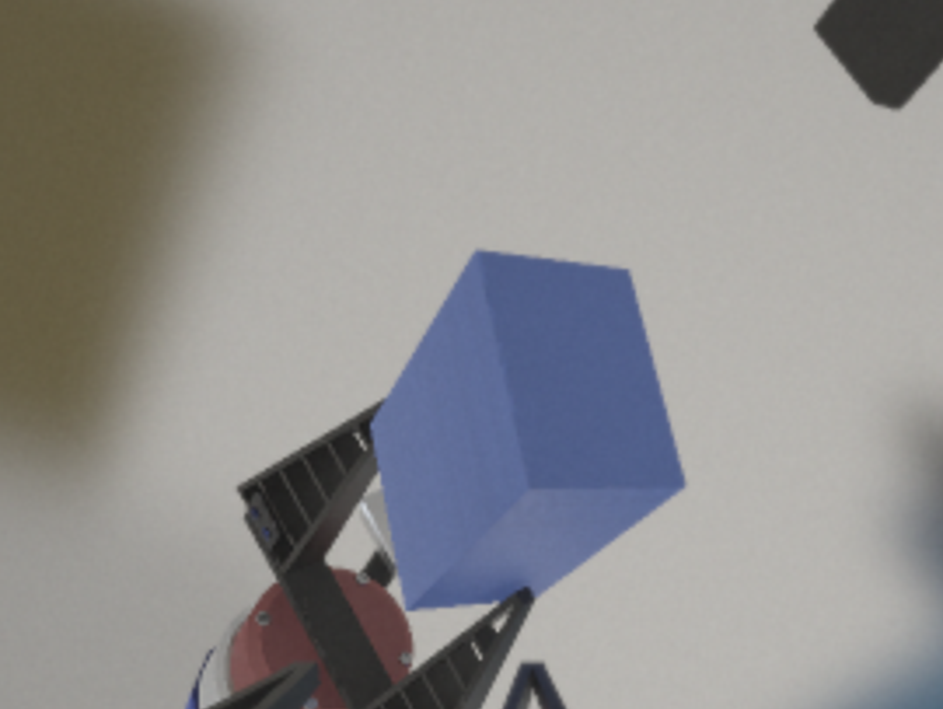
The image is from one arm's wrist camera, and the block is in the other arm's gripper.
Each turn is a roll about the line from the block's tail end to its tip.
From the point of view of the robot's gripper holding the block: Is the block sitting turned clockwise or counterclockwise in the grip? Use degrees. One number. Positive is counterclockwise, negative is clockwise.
+19

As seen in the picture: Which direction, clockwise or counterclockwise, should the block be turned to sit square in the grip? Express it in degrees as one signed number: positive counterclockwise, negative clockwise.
+19
